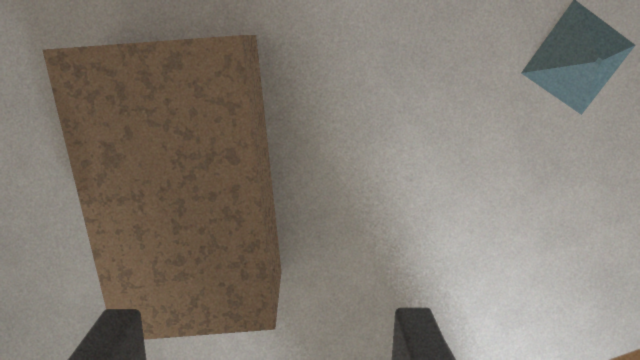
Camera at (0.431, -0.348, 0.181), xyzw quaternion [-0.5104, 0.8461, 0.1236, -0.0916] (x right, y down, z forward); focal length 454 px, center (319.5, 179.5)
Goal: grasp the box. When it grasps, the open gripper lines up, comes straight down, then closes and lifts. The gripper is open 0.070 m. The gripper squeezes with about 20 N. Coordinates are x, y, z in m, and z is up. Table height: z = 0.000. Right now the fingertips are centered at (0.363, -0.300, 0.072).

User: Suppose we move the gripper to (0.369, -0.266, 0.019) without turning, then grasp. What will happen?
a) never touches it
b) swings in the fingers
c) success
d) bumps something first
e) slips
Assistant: c

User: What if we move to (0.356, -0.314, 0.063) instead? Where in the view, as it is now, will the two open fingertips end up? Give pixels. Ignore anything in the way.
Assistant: (208, 321) and (440, 319)

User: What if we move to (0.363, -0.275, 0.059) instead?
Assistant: (92, 346) and (315, 344)

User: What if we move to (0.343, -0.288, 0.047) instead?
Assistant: (172, 353) and (372, 351)
